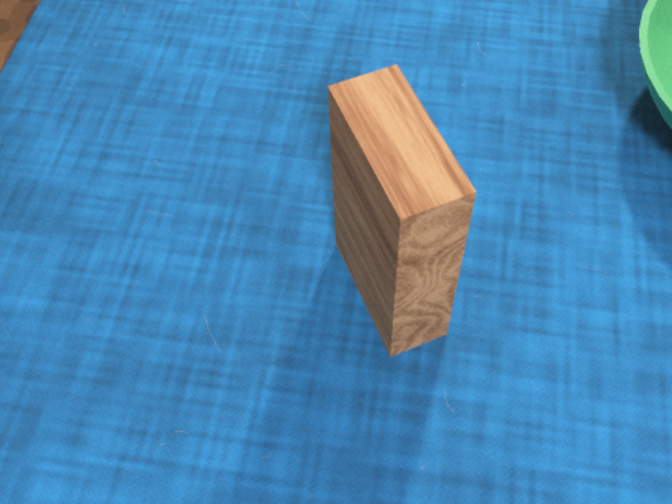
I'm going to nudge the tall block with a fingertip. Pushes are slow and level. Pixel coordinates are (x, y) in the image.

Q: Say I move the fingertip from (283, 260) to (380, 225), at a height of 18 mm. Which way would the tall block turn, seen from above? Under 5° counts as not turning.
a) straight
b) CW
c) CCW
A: b
